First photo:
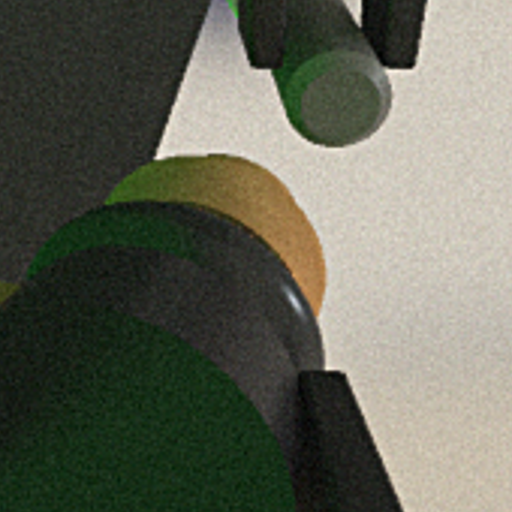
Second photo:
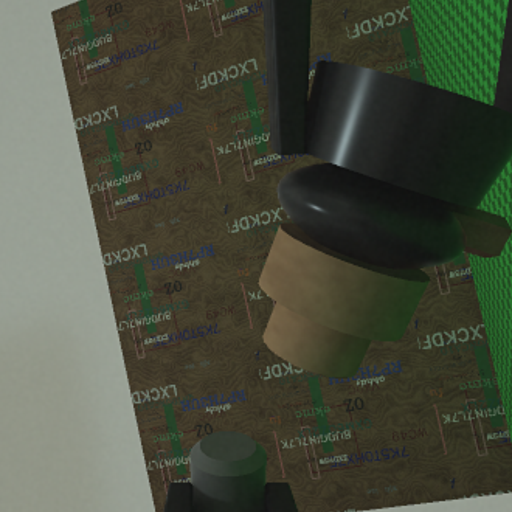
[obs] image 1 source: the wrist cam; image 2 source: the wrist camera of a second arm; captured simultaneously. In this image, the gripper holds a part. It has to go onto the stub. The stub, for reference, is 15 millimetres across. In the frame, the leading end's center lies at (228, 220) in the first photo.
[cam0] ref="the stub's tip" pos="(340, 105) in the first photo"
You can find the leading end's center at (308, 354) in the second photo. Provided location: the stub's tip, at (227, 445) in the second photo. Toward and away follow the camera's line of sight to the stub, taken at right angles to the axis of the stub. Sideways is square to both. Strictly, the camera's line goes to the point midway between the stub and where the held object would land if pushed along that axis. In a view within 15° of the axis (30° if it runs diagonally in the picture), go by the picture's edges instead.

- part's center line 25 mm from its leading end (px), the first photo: (176, 323)
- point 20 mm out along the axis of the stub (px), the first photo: (371, 171)
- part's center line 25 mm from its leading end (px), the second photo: (359, 236)
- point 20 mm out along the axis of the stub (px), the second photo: (227, 351)
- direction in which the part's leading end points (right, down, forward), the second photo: [-0.29, 0.89, 0.36]
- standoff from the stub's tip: 14.8 mm
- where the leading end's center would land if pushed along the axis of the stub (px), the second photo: (305, 419)
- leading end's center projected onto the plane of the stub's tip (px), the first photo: (218, 168)

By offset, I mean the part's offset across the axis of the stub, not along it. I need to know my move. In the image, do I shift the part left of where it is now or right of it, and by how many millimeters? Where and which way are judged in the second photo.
Left of it, 15.4 mm

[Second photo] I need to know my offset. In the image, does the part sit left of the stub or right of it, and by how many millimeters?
Right of it, 15.4 mm

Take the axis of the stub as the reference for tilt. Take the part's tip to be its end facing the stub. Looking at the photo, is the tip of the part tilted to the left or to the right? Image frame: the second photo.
To the left.

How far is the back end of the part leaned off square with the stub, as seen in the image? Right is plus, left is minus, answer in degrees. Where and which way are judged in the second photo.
19.1°

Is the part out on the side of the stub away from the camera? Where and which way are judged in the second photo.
Yes

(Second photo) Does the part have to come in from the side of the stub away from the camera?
Yes

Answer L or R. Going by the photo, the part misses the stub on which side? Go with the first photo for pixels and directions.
L

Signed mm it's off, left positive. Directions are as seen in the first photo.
18.9 mm
